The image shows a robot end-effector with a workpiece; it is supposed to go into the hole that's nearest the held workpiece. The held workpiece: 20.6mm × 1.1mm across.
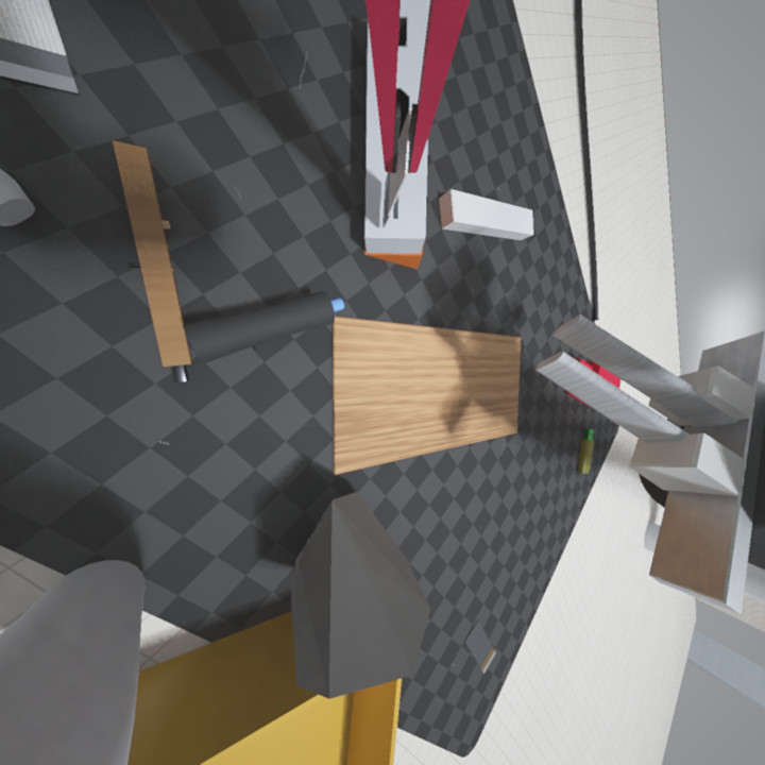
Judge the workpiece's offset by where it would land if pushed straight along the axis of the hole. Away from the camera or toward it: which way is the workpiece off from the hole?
toward
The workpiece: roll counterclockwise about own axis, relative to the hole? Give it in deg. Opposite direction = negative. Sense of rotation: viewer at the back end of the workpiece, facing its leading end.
-2
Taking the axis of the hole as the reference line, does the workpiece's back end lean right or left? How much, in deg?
Right, 13°
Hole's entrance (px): (395, 194)
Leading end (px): (384, 204)
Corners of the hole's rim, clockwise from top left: (394, 170), (398, 170), (397, 218), (393, 218)
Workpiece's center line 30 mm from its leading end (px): (404, 152)
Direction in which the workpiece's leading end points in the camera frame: [-0.22, -0.08, 0.97]
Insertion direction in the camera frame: [0.00, -0.06, 1.00]
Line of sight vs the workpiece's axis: 33°
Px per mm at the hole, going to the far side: 2.2
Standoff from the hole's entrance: 3.2 mm
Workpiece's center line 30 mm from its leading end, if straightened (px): (385, 148)
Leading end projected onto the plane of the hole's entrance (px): (384, 208)
